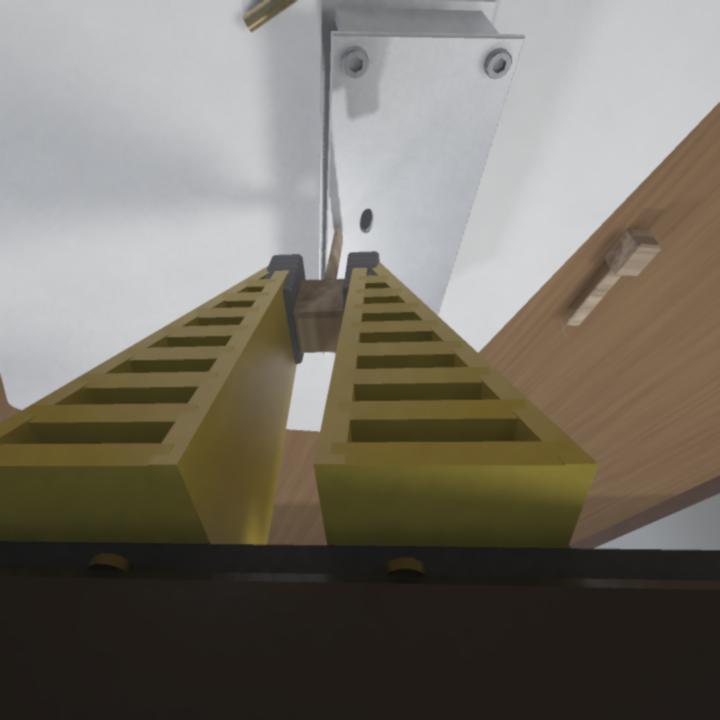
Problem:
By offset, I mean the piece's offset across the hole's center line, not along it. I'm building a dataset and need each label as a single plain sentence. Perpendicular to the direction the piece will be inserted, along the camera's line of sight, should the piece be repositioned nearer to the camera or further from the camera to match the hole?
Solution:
It should be repositioned nearer to the camera.

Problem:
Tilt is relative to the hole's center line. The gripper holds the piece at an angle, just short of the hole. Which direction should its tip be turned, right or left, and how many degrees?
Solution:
Left, 8 degrees

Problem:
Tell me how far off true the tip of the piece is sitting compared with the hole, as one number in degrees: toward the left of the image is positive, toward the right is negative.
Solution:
-8°

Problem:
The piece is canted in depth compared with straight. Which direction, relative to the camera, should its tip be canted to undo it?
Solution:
Toward the camera

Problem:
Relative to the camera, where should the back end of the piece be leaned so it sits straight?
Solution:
Away from the camera

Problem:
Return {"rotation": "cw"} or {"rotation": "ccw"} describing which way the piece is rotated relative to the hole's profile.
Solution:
{"rotation": "ccw"}

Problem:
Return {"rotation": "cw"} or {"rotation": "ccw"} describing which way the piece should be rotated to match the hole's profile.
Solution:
{"rotation": "cw"}

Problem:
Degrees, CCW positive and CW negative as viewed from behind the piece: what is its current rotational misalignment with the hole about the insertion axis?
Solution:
7°

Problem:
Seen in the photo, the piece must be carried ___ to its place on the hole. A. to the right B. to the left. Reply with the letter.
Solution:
A

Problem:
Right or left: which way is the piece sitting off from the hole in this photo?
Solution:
left
